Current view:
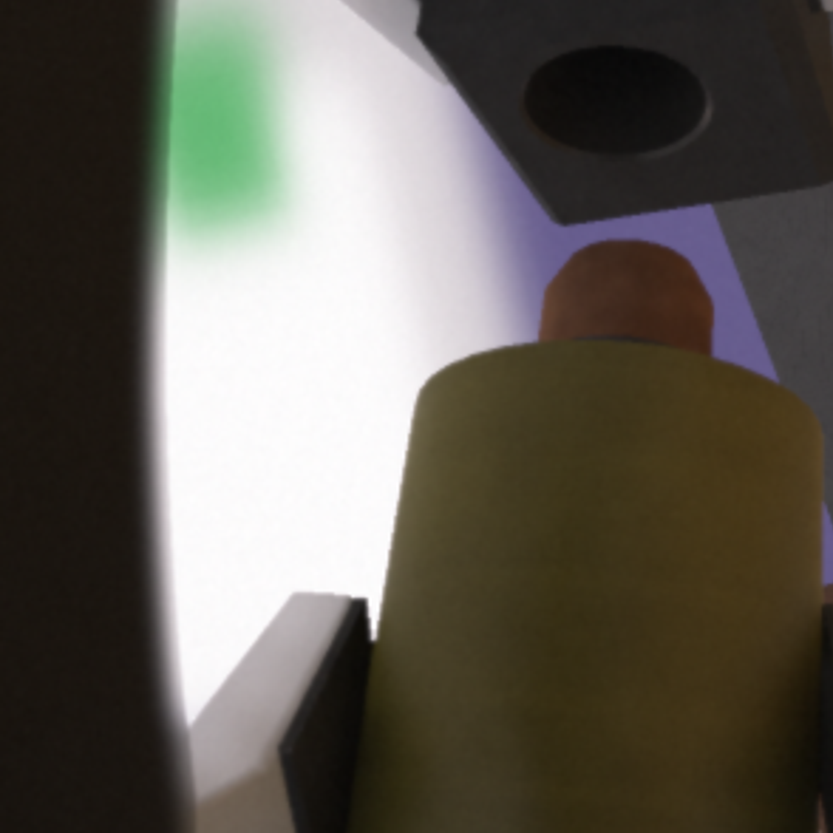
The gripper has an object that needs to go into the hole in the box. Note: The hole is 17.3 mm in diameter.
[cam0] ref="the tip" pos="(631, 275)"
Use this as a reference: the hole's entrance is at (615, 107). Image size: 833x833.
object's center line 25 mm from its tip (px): (610, 510)
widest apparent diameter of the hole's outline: 183 px
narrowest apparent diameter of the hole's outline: 109 px
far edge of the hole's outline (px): (614, 159)
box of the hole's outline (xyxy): [523, 49, 706, 159]
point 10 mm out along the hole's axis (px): (612, 197)
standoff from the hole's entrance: 10 mm
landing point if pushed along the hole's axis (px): (632, 193)
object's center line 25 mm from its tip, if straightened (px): (626, 516)
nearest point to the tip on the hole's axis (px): (612, 196)
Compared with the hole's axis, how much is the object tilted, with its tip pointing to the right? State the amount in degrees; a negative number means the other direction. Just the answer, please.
3
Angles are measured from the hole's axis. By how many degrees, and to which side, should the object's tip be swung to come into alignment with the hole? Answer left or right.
3 degrees, left
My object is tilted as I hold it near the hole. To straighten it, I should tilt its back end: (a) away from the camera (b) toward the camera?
a
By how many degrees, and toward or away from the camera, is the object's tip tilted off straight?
4 degrees, away from the camera.
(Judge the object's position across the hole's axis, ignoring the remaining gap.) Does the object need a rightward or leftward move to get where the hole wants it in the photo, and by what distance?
Leftward, 2 mm
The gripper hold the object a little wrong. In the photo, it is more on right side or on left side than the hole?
Right side
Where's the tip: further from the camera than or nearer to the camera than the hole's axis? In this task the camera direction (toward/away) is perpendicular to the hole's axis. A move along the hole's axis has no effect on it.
further
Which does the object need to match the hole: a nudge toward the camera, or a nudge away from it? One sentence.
It needs a nudge toward the camera.
